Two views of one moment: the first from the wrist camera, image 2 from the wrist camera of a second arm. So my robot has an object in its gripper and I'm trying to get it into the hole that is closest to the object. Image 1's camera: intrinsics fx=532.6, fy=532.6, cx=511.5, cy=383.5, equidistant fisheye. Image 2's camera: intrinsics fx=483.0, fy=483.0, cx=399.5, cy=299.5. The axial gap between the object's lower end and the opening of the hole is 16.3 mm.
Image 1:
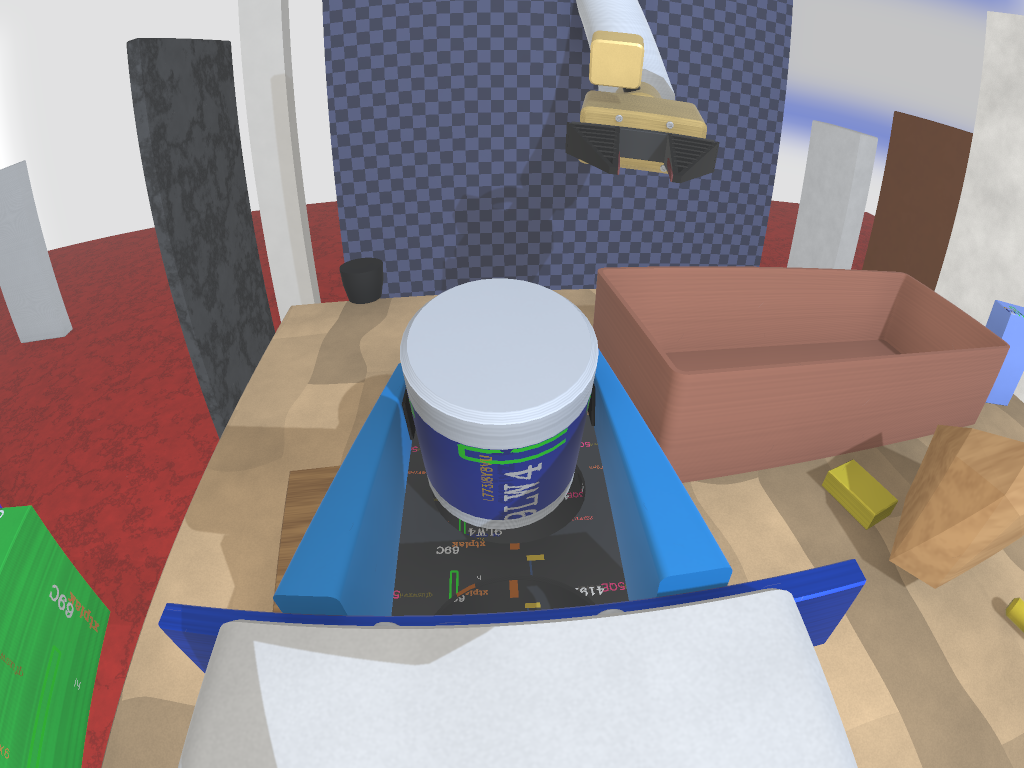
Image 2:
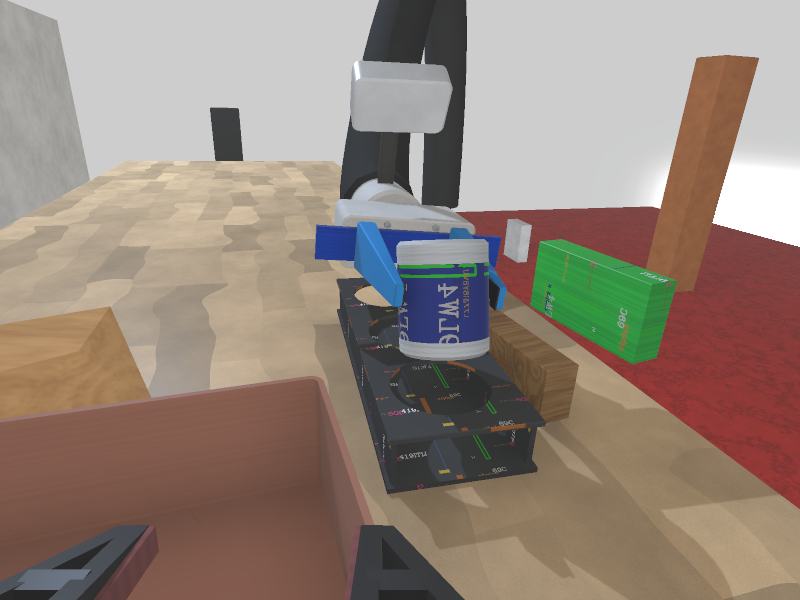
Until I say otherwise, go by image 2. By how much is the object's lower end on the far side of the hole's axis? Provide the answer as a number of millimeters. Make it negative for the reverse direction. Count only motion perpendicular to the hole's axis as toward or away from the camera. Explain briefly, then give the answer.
Image 2: leading end at x=444, y=351, hole at x=440, y=384
Image 1: leading end at x=500, y=464, hole at x=509, y=484
Let g be the gap along the axis, d the offset away from image 2's camera, and s the offset to the right in image 2
s ≈ 0.6 mm
In image 2 it looks 17.9 mm out along the axis: 0.85 g + 0.53 d = 17.9
In image 1 it looks 6.7 mm out along the axis: 0.71 g - 0.67 d + 0.21 s = 6.7
Solving: g = 16.4 mm, d = 7.5 mm
Answer: 7.5
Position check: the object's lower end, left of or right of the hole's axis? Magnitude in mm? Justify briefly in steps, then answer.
Leading end at x=444, y=351, hole at x=440, y=384
Gap along the axis ≈ 16.3 mm
Pushed straight in, it lands at x=442, y=377
Its miss has a component of 1.0 px right
Scale that way ≈ 1.82 px/mm
Offset = 1.0 / 1.82 = 0.5 mm
Answer: 0.5 mm right
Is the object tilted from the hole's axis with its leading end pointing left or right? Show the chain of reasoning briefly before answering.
Leading end at x=444, y=351
50 mm back along its center line: x=442, y=259
If it were straight, that would be at x=451, y=264
The difference has a component of 9.2 px left
At about 1.93 px/mm, that's 9.2 / 1.93 = 4.8 mm
Its top leans asin(4.8 / 50) = 6° that way, so its leading end points right
Answer: right
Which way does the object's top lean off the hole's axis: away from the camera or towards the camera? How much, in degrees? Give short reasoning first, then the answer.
If it were straight, the object would be seen about 62° from end-on
It's seen about 78° from end-on
Its top leans 78 - 62 = 16° away from the camera, so its leading end points towards the camera
Answer: 16° away
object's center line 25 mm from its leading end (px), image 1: x=499, y=421
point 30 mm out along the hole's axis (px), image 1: x=508, y=418
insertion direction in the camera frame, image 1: [0.00, 0.83, 0.55]
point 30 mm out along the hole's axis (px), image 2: x=444, y=335
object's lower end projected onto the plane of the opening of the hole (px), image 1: x=500, y=498
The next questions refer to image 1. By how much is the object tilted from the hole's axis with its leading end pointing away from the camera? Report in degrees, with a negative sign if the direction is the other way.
17
